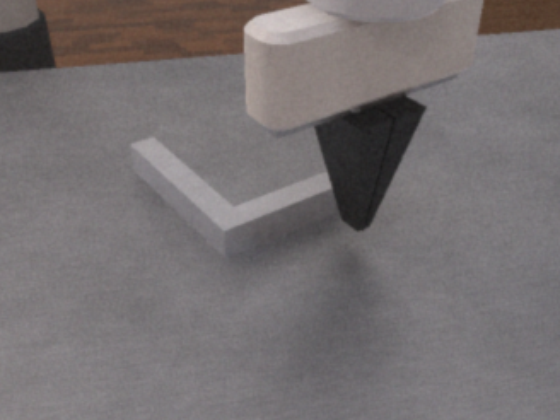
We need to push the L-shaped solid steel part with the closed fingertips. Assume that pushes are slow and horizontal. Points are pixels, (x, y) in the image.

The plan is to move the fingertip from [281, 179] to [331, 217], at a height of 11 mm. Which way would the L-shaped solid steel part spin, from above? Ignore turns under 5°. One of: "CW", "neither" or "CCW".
CW
